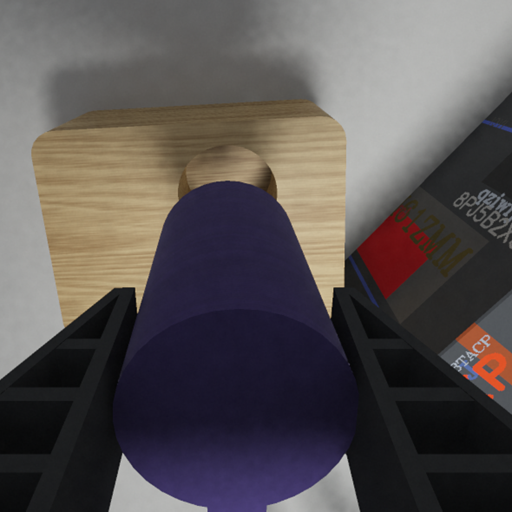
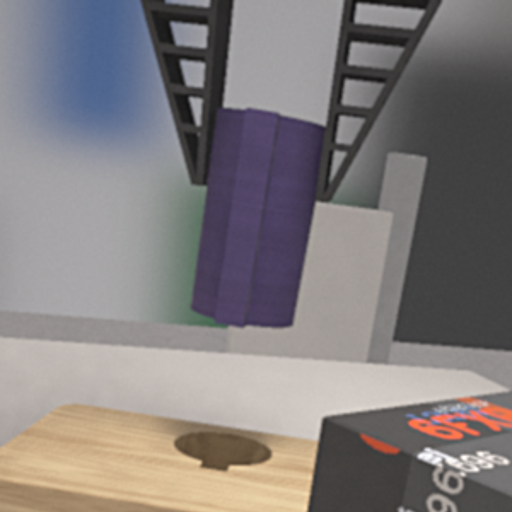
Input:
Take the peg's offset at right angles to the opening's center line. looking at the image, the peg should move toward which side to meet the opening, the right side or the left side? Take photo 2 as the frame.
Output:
the left side
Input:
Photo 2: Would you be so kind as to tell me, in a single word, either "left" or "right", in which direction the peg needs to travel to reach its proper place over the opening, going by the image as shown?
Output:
left
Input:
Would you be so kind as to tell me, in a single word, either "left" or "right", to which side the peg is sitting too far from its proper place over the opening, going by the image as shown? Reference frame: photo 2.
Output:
right
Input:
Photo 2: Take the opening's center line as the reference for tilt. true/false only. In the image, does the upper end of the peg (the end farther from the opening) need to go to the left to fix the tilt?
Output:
true
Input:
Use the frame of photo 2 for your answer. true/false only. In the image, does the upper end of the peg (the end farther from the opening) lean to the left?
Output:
false
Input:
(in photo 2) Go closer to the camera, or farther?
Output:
Closer.
